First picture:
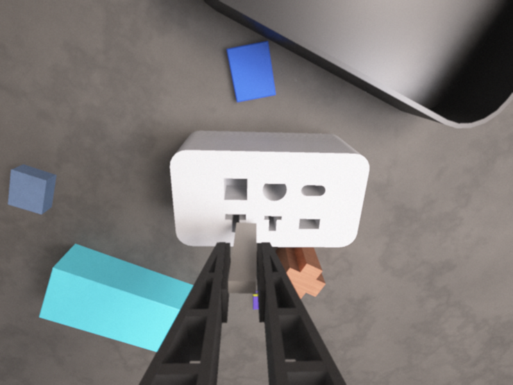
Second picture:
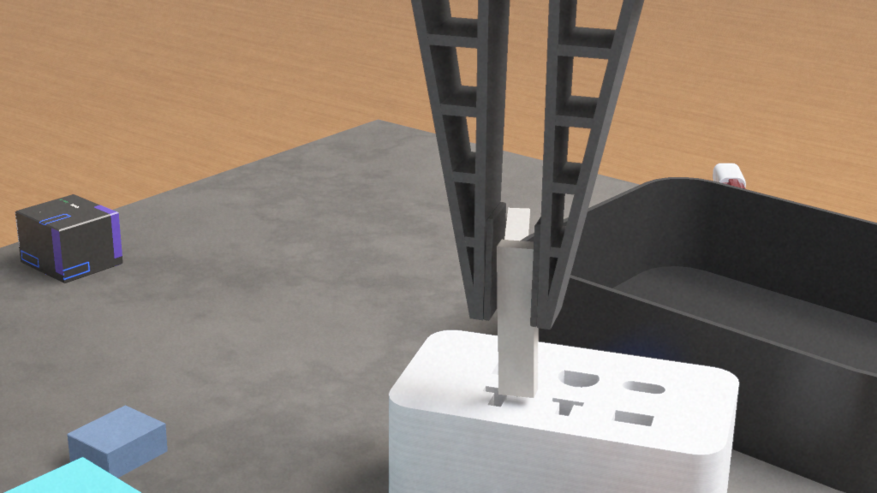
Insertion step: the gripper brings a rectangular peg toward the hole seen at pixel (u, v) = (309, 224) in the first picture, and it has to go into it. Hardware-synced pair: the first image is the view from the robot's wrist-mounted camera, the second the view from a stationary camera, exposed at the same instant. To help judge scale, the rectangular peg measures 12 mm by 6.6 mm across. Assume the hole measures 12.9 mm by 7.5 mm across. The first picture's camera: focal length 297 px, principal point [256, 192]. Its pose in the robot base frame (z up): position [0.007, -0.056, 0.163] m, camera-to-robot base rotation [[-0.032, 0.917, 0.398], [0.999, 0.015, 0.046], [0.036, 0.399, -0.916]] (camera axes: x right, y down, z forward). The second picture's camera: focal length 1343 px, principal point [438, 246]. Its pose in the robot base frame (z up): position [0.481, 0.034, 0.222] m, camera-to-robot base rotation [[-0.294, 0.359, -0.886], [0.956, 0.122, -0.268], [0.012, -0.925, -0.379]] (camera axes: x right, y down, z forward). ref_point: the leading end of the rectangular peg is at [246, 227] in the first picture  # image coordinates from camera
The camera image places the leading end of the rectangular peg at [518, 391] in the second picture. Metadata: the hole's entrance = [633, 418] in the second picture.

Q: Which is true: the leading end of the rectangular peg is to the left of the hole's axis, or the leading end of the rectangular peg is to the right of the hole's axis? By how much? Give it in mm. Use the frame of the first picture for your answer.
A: left, 37.3 mm
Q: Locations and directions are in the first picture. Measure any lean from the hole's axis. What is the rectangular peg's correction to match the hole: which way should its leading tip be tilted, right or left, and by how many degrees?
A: Left, 2 degrees
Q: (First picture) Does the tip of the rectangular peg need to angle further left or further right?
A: Further left
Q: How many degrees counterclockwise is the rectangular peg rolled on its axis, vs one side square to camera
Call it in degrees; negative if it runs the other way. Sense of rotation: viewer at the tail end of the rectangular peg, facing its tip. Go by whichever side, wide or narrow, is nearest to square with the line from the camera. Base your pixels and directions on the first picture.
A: 3
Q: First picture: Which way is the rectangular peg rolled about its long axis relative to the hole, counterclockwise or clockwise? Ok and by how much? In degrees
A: counterclockwise, 1 degree
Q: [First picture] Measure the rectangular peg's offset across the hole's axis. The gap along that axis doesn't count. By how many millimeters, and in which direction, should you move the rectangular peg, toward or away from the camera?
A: 8.2 mm away from the camera
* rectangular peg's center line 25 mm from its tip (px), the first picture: [244, 251]
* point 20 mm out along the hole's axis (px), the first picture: [316, 242]
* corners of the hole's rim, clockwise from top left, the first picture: [299, 218], [320, 218], [319, 229], [298, 229]
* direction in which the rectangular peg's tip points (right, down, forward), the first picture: [0.01, -0.38, 0.92]
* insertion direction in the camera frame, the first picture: [-0.04, -0.40, 0.92]
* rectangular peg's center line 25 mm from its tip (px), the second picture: [518, 322]
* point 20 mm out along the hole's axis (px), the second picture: [637, 363]
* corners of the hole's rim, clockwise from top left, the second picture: [615, 409], [654, 415], [651, 426], [611, 420]
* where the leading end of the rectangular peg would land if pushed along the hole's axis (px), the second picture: [517, 401]
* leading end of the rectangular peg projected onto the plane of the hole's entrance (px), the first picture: [246, 224]
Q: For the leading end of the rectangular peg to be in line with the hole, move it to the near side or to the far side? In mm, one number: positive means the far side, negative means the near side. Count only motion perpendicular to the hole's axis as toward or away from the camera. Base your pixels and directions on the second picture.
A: -5.9
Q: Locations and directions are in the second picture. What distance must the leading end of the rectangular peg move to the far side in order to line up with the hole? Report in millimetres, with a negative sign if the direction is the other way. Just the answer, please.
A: -5.9
